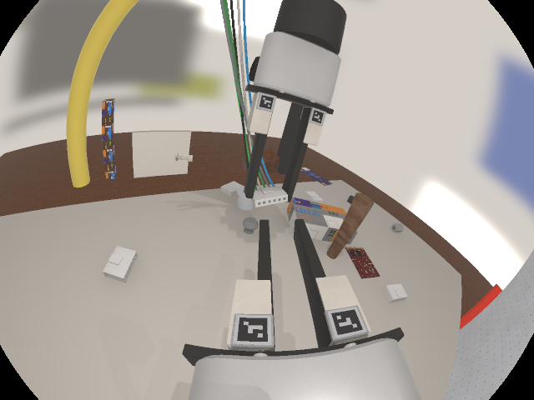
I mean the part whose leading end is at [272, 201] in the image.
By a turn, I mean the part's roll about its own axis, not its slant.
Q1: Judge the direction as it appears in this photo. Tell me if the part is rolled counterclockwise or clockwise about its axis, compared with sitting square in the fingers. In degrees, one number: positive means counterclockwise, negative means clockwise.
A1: 16
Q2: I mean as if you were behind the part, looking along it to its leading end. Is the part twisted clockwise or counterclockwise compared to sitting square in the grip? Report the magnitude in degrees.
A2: Clockwise, 16°
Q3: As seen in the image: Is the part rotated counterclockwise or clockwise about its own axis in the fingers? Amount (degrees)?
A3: Counterclockwise, 16°
